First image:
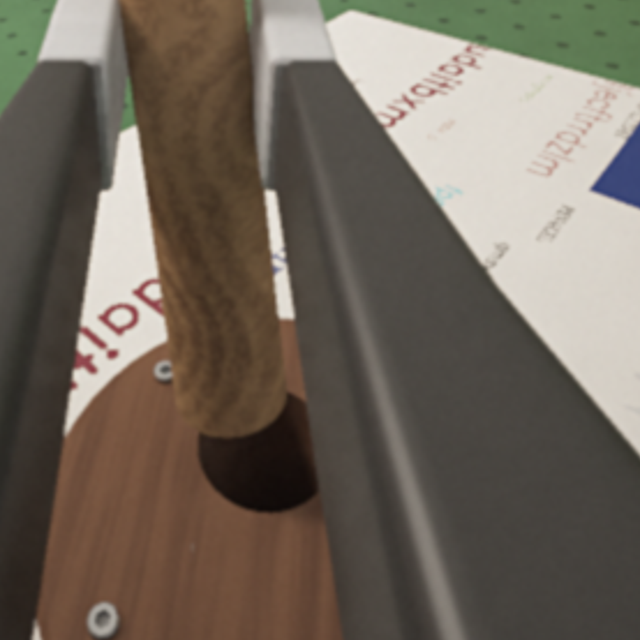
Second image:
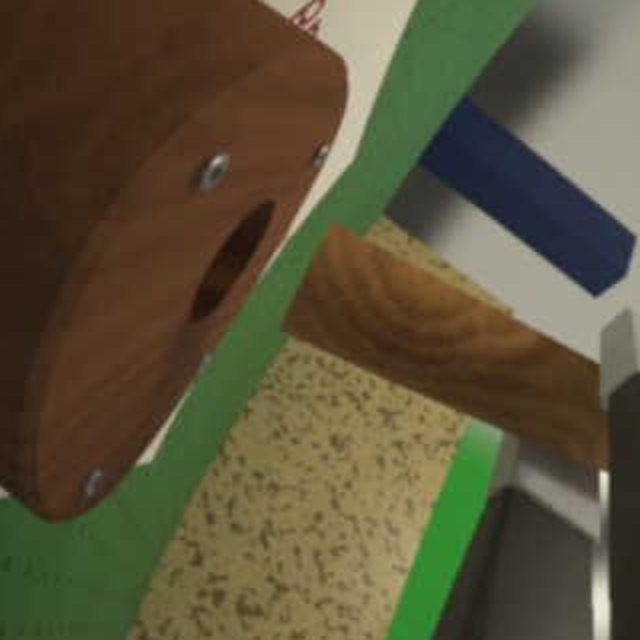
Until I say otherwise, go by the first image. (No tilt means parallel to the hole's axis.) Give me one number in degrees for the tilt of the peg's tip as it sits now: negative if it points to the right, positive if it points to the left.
-4°

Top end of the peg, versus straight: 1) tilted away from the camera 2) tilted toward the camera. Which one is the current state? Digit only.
1

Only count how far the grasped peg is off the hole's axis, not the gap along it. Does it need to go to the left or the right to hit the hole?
right

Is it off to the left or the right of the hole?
left
